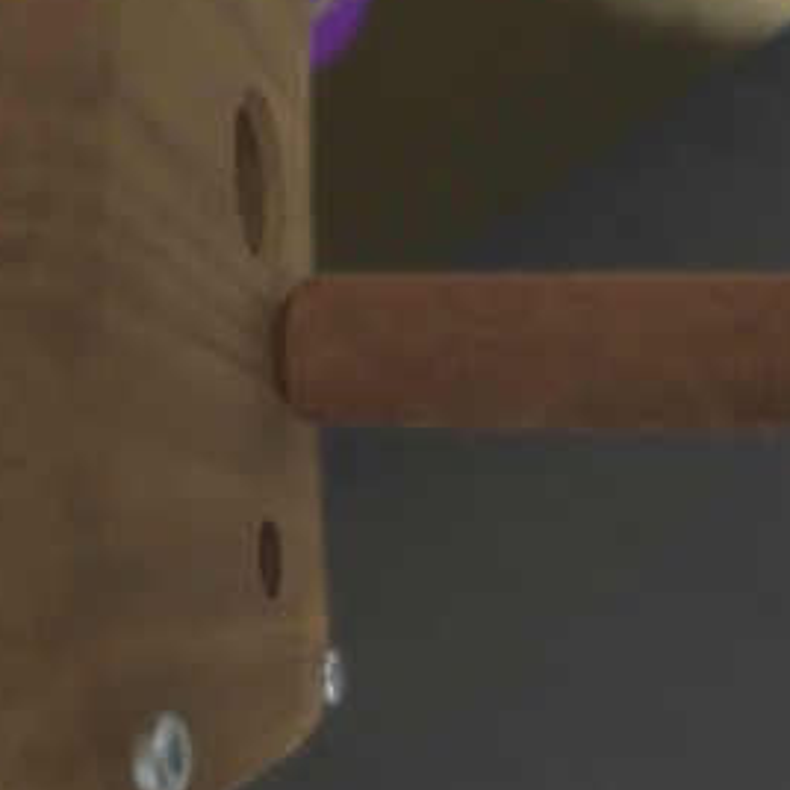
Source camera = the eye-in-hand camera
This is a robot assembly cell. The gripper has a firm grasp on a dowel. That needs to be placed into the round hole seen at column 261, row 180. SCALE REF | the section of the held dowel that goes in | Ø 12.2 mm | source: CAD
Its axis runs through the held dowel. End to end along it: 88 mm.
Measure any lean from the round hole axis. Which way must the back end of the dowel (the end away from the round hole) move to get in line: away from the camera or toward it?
Away from the camera

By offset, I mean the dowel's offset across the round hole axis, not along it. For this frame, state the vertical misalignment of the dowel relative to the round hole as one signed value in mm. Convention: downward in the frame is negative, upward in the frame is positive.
-13.8 mm

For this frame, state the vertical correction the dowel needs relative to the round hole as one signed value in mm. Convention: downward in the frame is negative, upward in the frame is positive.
+13.8 mm

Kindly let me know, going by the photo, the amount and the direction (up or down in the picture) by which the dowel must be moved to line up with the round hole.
Up, 13.8 mm

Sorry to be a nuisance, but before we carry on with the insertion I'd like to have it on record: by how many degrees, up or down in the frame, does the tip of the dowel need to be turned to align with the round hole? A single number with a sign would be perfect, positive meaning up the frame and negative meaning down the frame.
-5°

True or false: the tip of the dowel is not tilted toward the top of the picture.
False

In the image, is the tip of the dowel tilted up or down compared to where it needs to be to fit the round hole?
up

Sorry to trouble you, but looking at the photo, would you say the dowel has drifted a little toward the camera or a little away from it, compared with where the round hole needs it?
away

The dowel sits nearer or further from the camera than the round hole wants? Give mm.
Further, 1.6 mm.

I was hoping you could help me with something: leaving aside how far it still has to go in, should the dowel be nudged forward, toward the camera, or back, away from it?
forward
